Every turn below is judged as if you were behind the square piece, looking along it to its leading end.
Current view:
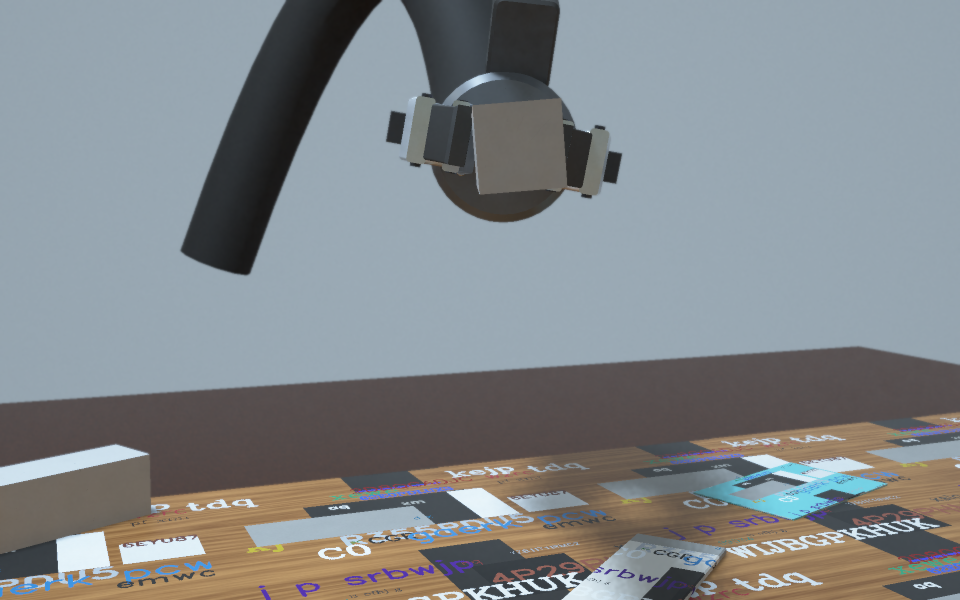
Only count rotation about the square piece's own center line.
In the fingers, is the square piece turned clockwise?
yes
